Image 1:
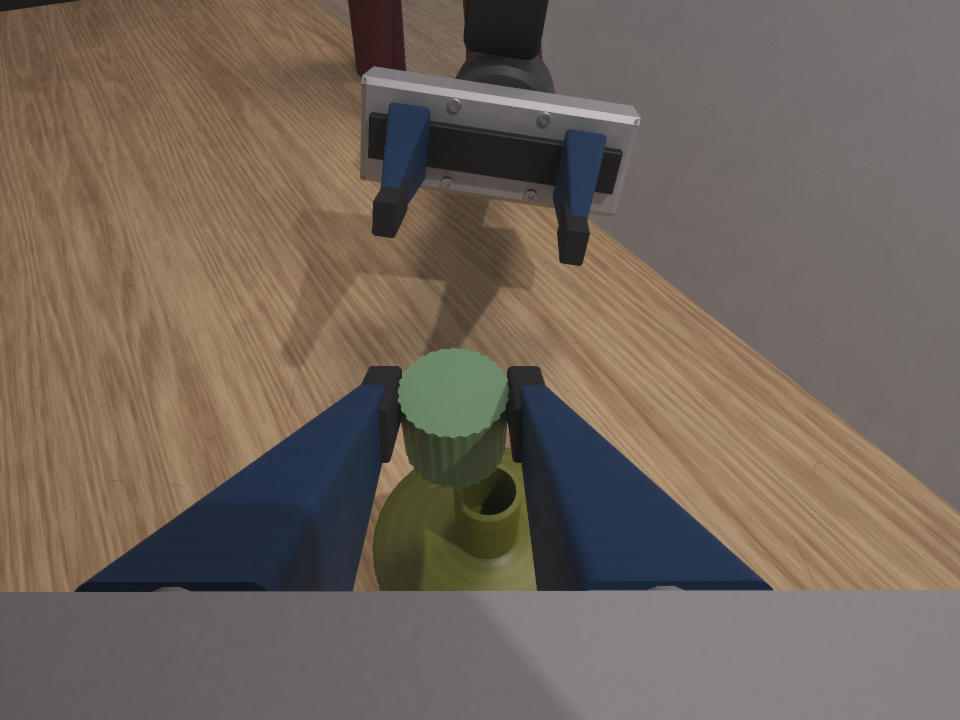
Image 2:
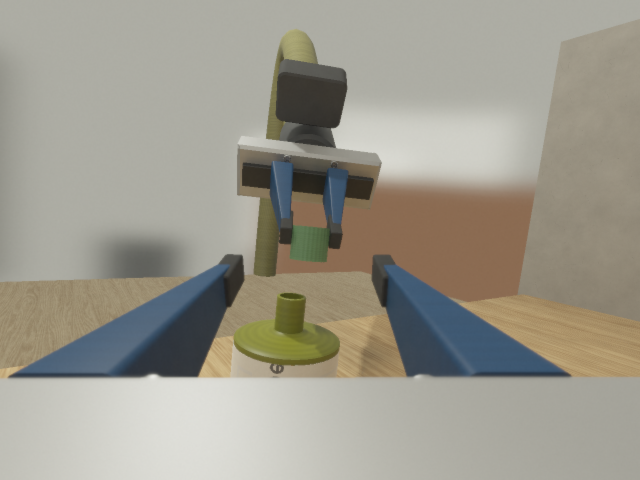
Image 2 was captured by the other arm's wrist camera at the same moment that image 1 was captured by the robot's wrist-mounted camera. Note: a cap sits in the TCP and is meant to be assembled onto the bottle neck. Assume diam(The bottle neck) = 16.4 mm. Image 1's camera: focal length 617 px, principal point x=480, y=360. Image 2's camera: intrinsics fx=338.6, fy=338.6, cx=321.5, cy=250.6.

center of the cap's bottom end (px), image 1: x=455, y=443
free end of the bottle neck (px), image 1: x=488, y=489
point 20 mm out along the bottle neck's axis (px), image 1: x=489, y=439
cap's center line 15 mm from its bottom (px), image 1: x=454, y=401
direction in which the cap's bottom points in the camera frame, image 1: [-0.01, 0.64, 0.77]
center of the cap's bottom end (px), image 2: x=308, y=260
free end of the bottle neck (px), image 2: x=291, y=296
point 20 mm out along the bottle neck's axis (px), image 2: x=295, y=261
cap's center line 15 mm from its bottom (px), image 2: x=310, y=233
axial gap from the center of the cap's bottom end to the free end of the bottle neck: 21.0 mm
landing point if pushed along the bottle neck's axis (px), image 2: x=304, y=296
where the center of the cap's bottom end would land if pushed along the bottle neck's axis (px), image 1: x=457, y=496
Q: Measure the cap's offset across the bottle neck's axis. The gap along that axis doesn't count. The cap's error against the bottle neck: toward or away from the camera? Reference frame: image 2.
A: Away
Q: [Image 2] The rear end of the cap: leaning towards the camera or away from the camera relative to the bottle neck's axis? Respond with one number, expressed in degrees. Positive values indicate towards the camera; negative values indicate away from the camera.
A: -4
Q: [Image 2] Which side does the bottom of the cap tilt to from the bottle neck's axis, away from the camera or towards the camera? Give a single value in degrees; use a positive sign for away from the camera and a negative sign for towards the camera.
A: -4
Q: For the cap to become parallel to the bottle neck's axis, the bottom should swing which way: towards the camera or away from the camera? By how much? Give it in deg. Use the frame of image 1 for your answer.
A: towards, 4 deg
